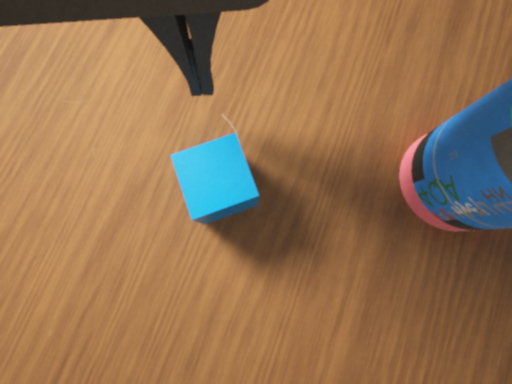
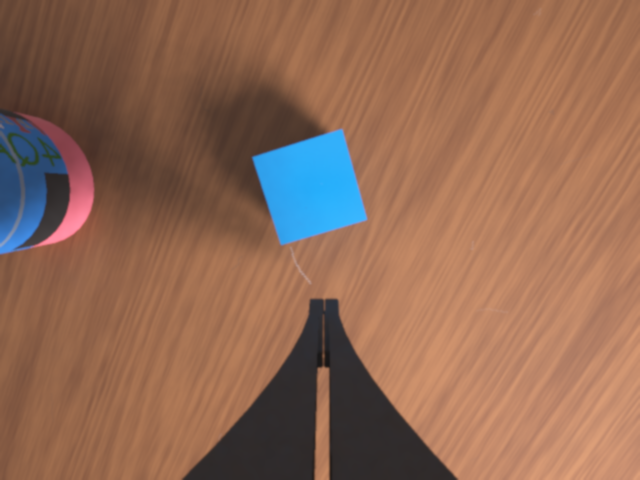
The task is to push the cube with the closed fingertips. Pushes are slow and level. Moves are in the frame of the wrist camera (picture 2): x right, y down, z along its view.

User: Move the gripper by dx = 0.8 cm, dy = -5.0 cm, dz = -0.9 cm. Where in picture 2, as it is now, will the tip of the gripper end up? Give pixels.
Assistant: [344, 188]

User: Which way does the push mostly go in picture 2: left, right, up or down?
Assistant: up

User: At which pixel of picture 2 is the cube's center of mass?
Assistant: [312, 188]

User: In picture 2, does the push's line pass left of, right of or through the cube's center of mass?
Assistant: Right of it

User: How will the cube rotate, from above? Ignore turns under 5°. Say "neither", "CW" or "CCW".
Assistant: CCW

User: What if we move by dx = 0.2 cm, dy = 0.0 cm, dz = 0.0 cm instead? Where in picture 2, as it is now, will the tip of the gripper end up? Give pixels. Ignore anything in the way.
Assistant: [327, 305]
